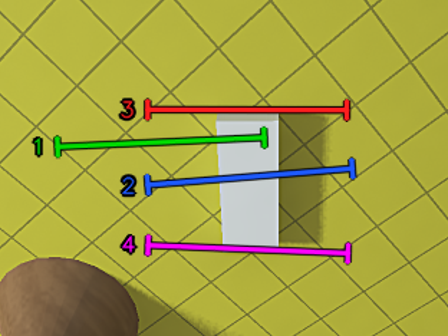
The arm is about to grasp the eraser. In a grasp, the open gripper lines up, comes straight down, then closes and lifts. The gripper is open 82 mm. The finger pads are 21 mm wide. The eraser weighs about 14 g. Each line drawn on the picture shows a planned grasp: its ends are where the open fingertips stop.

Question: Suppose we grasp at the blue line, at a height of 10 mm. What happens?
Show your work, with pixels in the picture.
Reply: Open fingertips: [147, 185] and [352, 168]
Way in: clear.
The fingers overlap it by 3 mm from their tips.
Width at the pads: 24 mm
Once gripped, the pads press on it head-on.
Weight: about 14 g
Center of mass: [249, 183], 5 mm horizontally from the middle of where it's gripped
The pads can hold that.
Answer: It's held firmly, and lifts cleanly.
